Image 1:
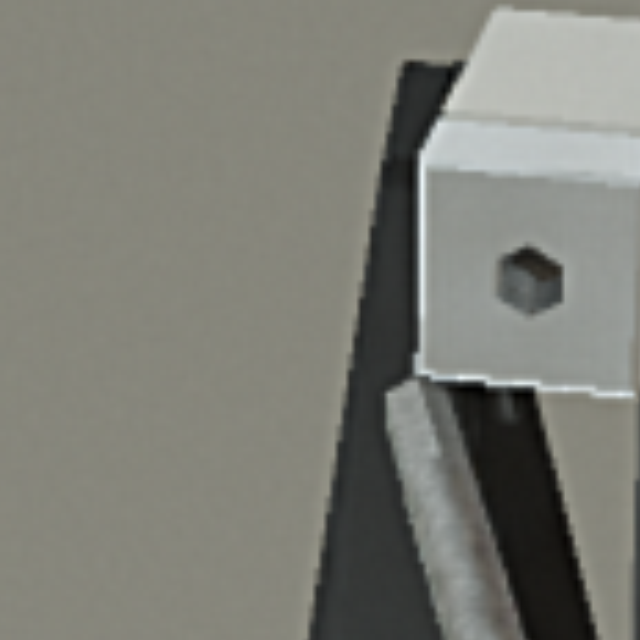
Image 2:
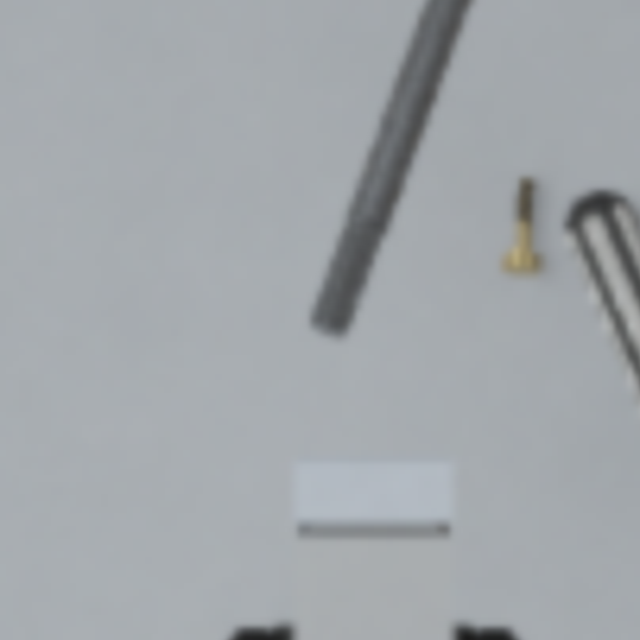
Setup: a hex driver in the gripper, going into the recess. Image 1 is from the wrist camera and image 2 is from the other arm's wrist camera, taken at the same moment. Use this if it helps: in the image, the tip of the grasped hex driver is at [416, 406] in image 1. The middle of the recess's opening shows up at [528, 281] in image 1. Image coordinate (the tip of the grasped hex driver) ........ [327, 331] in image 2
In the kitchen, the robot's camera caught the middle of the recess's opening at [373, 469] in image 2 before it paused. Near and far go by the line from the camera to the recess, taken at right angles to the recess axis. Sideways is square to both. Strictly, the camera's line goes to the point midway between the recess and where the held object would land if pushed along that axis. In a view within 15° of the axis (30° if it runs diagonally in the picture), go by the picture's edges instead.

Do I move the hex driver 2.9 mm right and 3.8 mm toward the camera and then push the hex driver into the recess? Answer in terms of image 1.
Not yet. Swing the hex driver's back end 18 degrees left and 9 degrees away from the camera, pivoting on its tip. Then make that move, and guide it straight in.
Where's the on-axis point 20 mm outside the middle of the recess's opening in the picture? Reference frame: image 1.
[457, 443]
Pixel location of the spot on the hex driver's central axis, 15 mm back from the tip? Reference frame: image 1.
[453, 531]
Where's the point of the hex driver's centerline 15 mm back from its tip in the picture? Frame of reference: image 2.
[385, 173]
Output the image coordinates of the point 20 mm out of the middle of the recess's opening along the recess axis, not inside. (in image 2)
[373, 245]
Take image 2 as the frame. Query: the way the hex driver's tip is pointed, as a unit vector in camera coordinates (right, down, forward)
[-0.34, 0.93, -0.12]
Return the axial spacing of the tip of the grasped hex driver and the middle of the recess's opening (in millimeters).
11.7
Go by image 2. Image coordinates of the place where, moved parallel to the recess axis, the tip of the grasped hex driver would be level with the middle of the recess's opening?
[326, 464]
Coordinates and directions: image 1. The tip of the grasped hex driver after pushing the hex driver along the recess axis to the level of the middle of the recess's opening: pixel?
[458, 314]
